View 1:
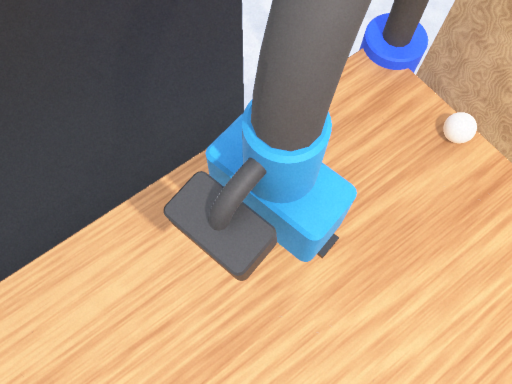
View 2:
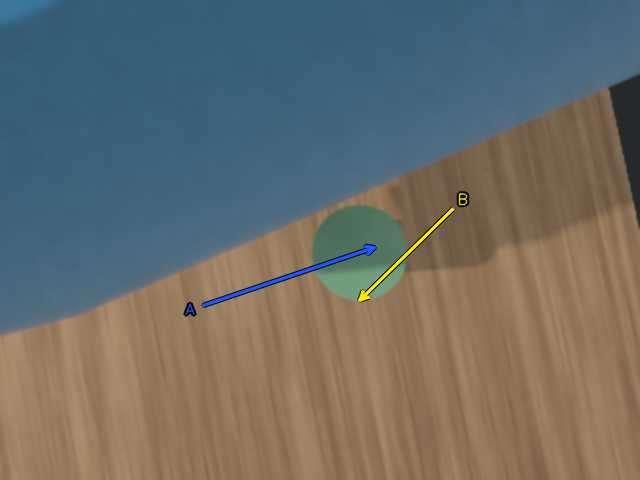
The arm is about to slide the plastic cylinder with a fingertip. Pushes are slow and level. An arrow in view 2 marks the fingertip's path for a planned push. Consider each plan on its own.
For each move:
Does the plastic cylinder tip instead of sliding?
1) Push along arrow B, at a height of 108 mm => Yes
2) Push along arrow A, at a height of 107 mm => Yes
